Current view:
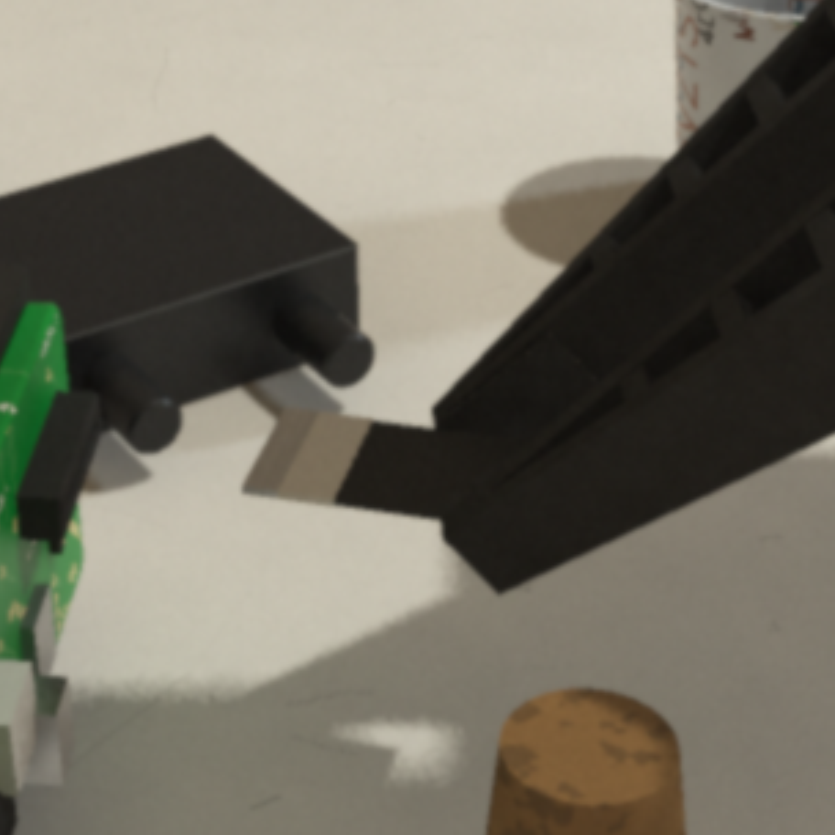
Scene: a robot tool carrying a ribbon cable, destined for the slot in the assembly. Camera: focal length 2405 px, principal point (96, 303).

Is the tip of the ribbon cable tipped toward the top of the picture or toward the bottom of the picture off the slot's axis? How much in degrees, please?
up, 5°
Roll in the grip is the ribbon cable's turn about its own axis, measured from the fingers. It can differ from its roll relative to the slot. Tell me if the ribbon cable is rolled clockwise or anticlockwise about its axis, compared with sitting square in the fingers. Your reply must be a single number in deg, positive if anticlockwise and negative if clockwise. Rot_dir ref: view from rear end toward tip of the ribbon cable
4
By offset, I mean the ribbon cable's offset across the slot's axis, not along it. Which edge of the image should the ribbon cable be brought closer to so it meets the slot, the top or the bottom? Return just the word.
bottom
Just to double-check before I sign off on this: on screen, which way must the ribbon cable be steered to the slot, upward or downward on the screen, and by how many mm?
Downward, 2.7 mm
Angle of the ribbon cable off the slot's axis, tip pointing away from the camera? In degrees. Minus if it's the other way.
8
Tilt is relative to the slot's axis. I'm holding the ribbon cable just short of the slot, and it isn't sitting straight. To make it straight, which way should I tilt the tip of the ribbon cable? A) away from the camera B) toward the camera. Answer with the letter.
B
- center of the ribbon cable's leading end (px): (263, 449)
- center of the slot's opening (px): (82, 465)
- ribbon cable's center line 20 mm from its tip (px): (445, 474)
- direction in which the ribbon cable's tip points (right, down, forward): [-0.94, -0.11, 0.33]
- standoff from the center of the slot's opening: 20.3 mm
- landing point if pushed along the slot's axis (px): (80, 440)
